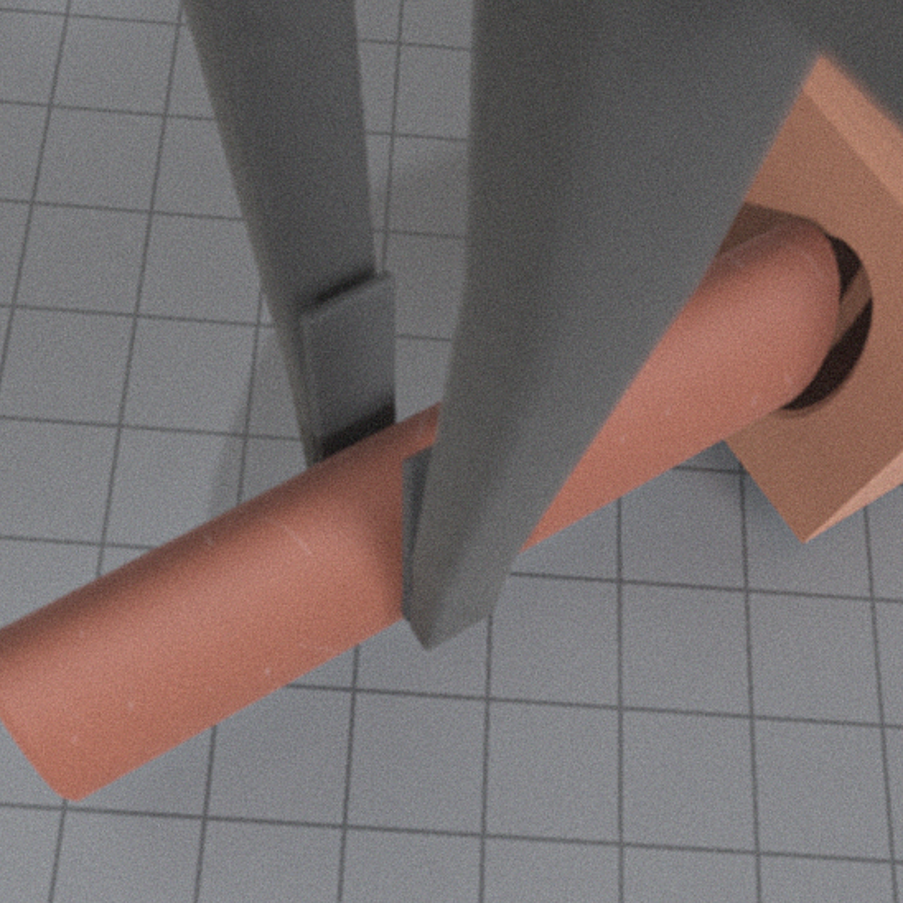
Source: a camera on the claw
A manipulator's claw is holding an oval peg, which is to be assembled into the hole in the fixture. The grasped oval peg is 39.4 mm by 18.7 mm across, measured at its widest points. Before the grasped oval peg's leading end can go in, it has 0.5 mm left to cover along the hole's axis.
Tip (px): [782, 319]
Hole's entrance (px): [795, 332]
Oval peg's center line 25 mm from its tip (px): [641, 395]
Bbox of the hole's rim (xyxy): [736, 238, 867, 412]
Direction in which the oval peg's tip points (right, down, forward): [0.85, -0.46, 0.24]
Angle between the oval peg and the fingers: 89°
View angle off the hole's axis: 57°
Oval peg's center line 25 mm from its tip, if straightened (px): [641, 398]
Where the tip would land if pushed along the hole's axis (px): [785, 317]
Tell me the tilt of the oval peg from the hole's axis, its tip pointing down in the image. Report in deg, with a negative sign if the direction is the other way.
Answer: 1
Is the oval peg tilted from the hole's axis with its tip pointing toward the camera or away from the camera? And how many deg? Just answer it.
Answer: 1° away
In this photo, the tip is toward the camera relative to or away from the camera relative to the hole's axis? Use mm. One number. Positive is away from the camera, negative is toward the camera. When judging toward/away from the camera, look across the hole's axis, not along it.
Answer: 0.4
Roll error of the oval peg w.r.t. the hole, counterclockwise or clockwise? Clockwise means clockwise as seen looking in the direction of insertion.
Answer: Counterclockwise
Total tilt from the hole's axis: 1°
